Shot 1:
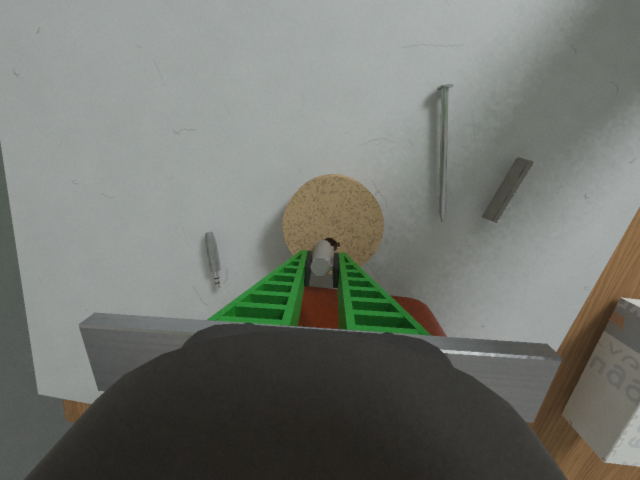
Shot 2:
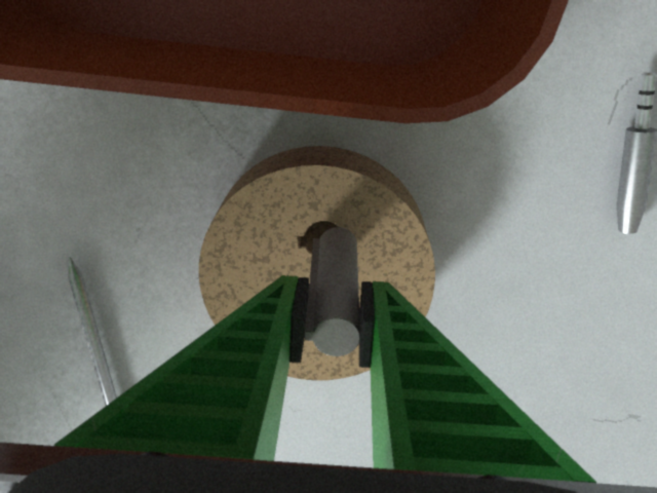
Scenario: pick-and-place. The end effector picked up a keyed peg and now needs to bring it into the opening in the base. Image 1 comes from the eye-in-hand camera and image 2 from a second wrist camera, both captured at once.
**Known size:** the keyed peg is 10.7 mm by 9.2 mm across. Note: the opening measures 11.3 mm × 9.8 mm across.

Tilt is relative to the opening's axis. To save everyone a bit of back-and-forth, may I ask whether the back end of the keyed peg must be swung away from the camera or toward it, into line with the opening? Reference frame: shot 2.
Toward
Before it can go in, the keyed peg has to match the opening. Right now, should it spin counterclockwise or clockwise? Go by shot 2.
counterclockwise
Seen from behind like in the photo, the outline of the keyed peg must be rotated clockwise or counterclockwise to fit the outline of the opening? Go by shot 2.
counterclockwise
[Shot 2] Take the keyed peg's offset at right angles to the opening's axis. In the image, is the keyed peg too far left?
No
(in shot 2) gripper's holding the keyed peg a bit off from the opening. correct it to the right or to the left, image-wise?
to the left
